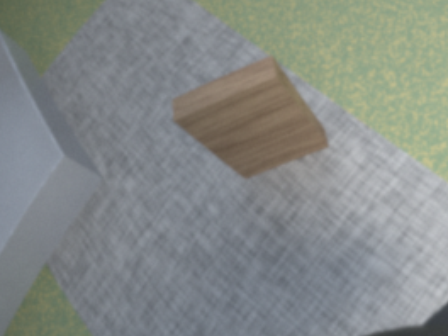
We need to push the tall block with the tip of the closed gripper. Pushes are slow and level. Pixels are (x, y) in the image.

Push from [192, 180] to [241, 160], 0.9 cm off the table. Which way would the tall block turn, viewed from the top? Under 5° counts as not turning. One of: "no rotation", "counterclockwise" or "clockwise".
no rotation
